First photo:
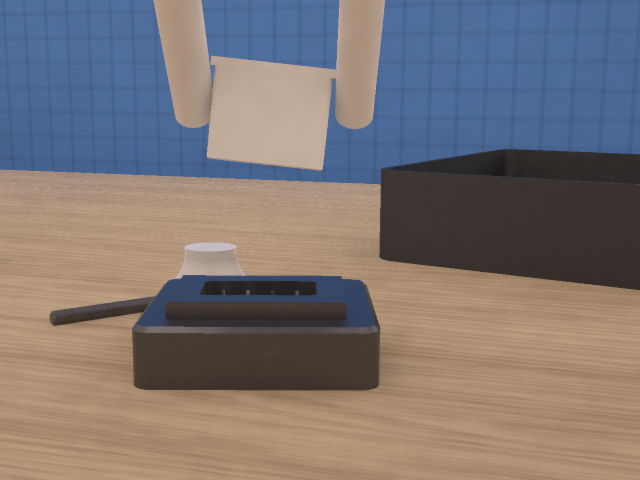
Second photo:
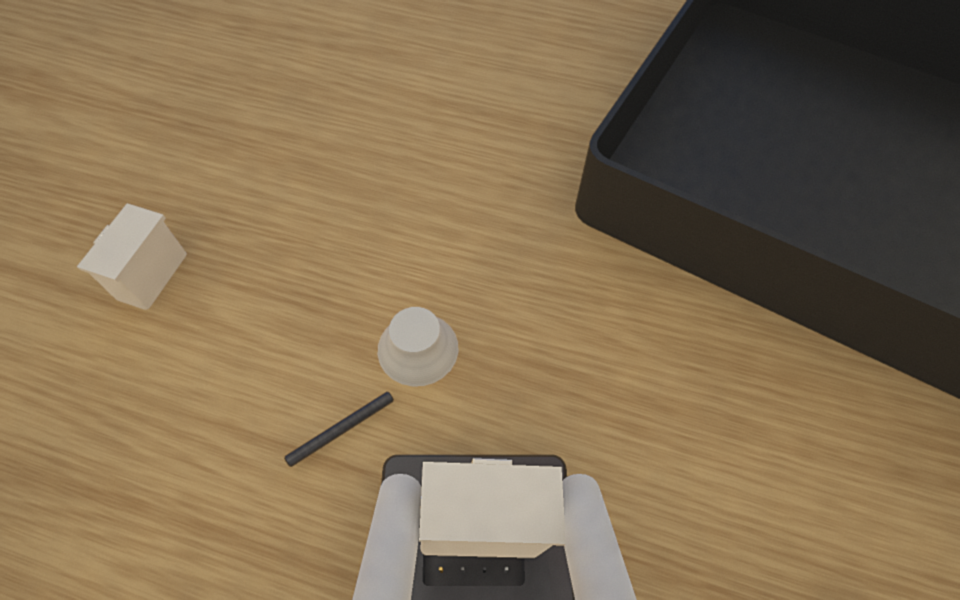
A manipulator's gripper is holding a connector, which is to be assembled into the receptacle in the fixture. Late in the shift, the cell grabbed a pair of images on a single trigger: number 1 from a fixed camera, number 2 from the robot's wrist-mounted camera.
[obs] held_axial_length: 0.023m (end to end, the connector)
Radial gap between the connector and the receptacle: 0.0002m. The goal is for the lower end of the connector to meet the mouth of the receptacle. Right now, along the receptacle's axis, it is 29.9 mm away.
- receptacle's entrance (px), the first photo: [259, 287]
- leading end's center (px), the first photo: [266, 162]
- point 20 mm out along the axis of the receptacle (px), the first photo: [259, 205]
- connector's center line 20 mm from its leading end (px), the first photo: [274, 77]
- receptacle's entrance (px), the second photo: [473, 556]
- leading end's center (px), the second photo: [480, 523]
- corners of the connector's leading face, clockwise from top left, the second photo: [423, 489], [536, 493], [539, 557], [420, 554]
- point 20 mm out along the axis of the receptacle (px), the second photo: [473, 545]
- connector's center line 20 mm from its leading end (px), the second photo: [491, 505]
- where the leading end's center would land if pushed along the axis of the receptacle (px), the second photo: [479, 542]
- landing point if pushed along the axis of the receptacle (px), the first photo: [266, 284]
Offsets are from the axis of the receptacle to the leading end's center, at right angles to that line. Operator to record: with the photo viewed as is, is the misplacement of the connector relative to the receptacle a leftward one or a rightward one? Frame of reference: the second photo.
Rightward
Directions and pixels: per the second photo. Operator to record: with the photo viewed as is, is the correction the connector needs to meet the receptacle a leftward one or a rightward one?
Leftward
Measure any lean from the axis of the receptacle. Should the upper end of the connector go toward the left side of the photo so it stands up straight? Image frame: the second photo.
Yes
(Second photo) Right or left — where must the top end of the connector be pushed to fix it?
It must be pushed to the left.
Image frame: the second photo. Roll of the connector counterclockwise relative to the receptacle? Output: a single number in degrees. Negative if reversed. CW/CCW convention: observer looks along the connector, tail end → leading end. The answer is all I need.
-1
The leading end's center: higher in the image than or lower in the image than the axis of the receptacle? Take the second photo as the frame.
higher
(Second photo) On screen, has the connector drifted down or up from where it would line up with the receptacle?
Up
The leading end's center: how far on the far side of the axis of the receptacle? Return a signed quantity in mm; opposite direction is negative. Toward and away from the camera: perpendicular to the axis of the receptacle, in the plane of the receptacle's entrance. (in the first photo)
3.5
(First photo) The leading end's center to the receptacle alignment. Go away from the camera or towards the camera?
towards
